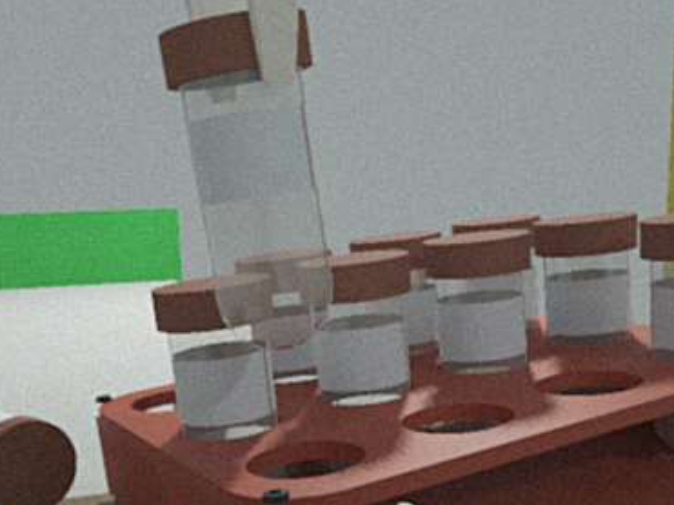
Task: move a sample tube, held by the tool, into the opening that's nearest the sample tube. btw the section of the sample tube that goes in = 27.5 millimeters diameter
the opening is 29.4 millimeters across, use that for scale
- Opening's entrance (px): [305, 459]
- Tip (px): [283, 348]
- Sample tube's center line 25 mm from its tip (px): [266, 243]
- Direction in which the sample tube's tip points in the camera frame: [0.16, 0.95, 0.25]
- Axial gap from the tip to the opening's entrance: 2.7 cm
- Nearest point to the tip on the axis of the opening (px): [292, 351]
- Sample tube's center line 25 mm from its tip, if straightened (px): [270, 242]
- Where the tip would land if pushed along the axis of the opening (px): [296, 453]
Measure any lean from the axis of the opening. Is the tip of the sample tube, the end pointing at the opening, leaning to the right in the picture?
Yes
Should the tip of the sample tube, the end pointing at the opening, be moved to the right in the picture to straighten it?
No
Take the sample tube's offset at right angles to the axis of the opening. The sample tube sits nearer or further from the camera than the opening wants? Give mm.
Further, 5 mm.
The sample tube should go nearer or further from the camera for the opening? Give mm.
Nearer, 5 mm.
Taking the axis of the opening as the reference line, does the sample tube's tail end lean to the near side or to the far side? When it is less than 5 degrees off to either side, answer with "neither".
neither
